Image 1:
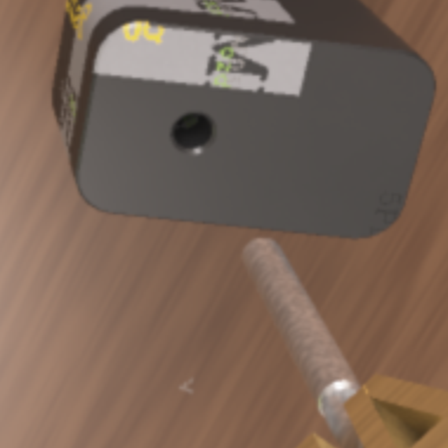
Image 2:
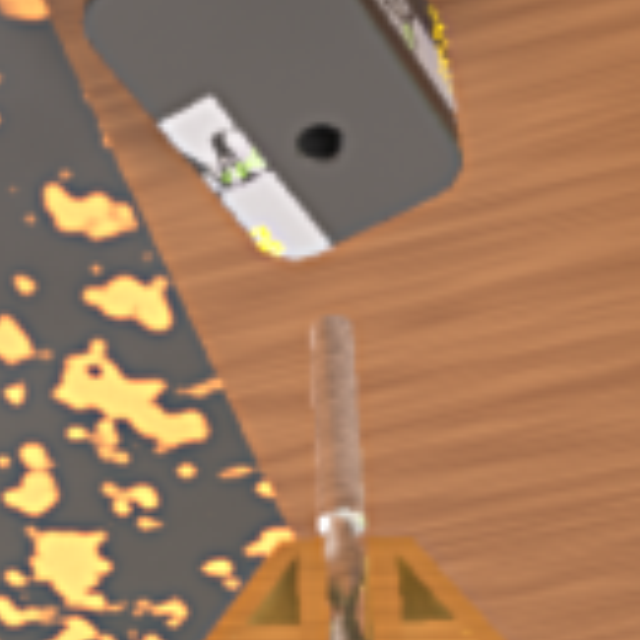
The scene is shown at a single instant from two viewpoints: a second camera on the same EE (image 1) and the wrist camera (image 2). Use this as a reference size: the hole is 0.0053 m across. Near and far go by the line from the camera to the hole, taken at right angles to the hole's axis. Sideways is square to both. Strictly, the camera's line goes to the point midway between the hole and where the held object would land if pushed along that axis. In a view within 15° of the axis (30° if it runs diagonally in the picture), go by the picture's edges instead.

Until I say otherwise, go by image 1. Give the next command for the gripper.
It's lined up and straight, so guide it straight in.
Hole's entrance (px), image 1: (193, 132)
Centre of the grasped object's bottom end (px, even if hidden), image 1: (260, 253)
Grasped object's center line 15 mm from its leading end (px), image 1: (302, 329)
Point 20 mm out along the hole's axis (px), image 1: (232, 203)
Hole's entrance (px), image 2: (321, 145)
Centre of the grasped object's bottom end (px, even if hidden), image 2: (331, 326)
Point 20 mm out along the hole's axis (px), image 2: (327, 258)
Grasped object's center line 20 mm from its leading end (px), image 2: (339, 471)
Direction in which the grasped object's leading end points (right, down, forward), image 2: [-0.01, -0.73, 0.69]
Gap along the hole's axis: 31.1 mm
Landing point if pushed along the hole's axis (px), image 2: (320, 142)
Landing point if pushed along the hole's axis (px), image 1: (196, 134)
